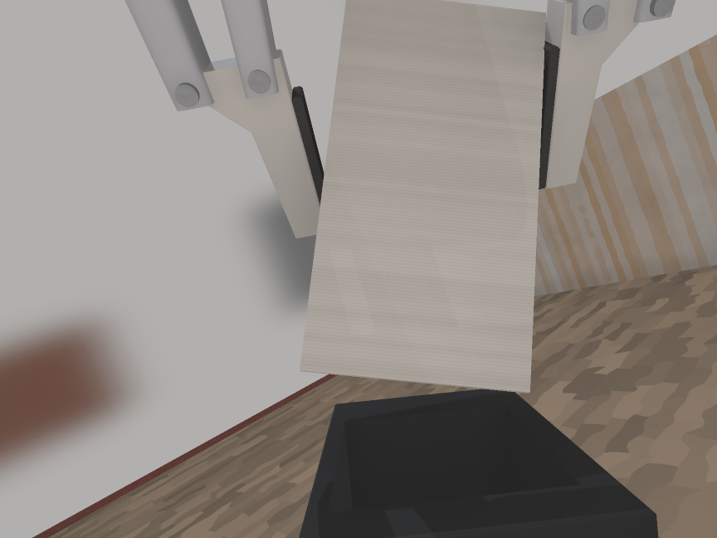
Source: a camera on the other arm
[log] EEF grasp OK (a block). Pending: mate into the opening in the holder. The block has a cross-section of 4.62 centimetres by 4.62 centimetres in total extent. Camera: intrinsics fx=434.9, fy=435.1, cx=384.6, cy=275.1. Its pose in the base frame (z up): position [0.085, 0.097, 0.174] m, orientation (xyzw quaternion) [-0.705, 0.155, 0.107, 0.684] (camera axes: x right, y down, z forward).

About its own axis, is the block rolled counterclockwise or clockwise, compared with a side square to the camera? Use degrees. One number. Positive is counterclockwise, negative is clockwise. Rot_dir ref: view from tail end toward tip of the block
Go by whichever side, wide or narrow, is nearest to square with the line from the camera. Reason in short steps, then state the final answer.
Across its tip, its midline runs from (313, 365) to (496, 383)
Square to the camera, that would run from (315, 365) to (498, 384)
So it's rolled about 5° counterclockwise
Answer: 5
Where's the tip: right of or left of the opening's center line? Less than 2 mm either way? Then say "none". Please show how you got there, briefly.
Tip at (405, 374), opening at (436, 446)
Gap along the axis ≈ 17.4 mm
Pushed straight in, it lands at (411, 443)
Its miss has a component of 24.4 px left
Scale that way ≈ 4.04 px/mm
Offset = 24.4 / 4.04 = 6.0 mm
Answer: left
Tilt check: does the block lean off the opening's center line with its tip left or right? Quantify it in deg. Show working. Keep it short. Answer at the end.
Tip at (405, 374)
50 mm back along its center line: (422, 185)
If it were straight, that would be at (386, 175)
The difference has a component of 34.5 px right
At about 3.87 px/mm, that's 34.5 / 3.87 = 8.9 mm
Its tail end leans asin(8.9 / 50) = 10° that way, so its tip points left
Answer: left, 10 degrees
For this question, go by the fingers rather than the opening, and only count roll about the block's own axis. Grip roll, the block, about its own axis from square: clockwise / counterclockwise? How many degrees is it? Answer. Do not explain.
counterclockwise, 3 degrees
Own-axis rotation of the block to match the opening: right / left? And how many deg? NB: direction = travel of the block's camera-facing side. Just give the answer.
left, 1 degree
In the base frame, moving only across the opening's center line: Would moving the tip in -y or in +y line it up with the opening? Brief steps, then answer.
Move right ≈ 6.1 mm, along [0.95, -0.12, -0.27]
Move away from the camera ≈ -2.9 mm, along [0.12, 0.99, -0.04]
y: 6.1 × -0.12 + -2.9 × 0.99 = -3.6 mm
Answer: -y
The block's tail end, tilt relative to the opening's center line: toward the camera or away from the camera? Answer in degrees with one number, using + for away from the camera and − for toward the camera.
11
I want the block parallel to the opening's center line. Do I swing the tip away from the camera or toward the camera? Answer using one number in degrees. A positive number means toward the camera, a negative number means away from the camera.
-11
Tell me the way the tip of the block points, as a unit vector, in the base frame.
[-0.46, -0.17, -0.87]
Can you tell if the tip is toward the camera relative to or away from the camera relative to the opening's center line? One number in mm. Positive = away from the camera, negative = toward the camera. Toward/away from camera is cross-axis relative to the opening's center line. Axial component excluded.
2.9
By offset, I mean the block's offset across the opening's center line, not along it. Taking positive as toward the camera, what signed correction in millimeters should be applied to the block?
+2.9 mm
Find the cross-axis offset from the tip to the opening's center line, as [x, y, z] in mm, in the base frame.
[5.4, -3.6, -1.5]
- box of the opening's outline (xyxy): [327, 404, 581, 512]
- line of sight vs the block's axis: 87 degrees
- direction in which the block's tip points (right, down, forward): [-0.10, 0.98, -0.16]
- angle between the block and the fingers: 51 degrees
